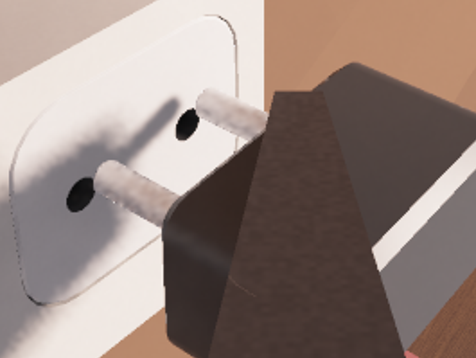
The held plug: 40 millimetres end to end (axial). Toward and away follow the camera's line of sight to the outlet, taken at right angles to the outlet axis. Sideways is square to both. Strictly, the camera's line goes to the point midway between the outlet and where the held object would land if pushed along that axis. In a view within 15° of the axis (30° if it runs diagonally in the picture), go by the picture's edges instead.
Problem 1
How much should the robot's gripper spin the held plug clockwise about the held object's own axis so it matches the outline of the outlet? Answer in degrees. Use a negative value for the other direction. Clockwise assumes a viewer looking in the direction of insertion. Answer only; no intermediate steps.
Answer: 0
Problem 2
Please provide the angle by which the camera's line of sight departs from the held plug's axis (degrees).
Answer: 58°
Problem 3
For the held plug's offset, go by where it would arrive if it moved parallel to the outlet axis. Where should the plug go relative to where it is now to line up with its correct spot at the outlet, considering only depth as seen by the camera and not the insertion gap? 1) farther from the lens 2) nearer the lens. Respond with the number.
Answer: 1
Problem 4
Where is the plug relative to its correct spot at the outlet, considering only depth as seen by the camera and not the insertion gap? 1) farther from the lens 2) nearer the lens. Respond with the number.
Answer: 2
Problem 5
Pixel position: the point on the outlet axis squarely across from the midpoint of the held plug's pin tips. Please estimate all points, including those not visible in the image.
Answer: [155, 169]
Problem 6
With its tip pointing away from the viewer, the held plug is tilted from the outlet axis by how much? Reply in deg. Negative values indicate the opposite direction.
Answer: -3
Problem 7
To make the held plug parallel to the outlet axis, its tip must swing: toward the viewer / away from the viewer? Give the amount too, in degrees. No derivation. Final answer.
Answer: away, 3°
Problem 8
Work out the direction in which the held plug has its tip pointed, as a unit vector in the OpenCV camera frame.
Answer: [-0.80, -0.32, 0.50]
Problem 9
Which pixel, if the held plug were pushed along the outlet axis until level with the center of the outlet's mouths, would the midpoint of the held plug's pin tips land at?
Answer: [136, 125]
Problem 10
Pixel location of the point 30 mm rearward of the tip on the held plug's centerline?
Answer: [352, 237]
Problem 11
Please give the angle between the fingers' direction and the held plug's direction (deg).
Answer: 54°
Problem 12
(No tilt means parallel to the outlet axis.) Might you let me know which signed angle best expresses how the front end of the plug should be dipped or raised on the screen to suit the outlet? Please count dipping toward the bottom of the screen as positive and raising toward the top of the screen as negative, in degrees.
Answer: -2°
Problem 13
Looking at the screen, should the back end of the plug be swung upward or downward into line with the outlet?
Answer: downward
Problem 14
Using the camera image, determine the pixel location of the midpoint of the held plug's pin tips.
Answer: [155, 136]
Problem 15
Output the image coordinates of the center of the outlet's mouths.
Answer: [136, 158]
